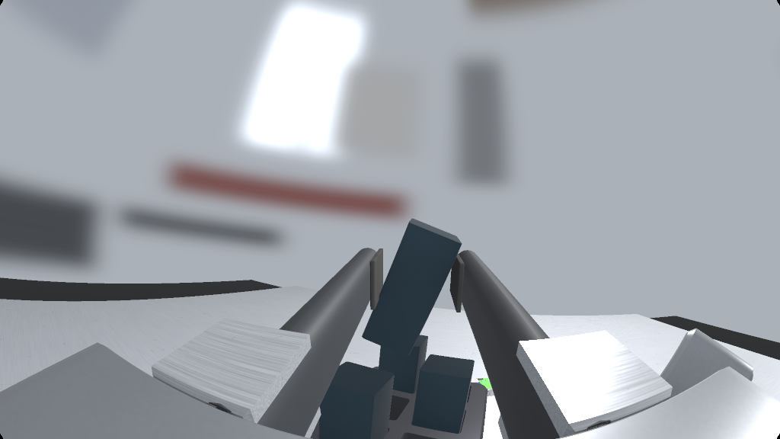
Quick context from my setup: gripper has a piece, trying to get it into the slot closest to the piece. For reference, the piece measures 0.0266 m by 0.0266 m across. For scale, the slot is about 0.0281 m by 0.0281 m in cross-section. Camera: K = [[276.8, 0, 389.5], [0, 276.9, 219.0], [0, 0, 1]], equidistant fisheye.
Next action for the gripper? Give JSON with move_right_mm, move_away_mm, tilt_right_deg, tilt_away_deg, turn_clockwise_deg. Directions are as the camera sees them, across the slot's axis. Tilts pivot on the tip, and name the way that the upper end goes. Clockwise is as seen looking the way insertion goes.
{"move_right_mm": -0.1, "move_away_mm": 1.0, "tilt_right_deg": -17, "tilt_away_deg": 13, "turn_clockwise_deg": 15}

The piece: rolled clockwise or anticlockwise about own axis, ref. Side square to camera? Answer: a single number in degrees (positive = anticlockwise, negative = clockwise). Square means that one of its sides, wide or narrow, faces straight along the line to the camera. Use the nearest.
+4
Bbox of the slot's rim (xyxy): [350, 389, 410, 421]
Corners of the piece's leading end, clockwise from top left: [371, 316], [412, 333], [408, 356], [361, 337]
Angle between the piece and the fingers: 90 degrees
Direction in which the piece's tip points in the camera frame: [-0.36, 0.92, 0.12]
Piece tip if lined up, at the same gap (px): [388, 335]
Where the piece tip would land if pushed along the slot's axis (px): [381, 404]
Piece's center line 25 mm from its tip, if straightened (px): [392, 292]
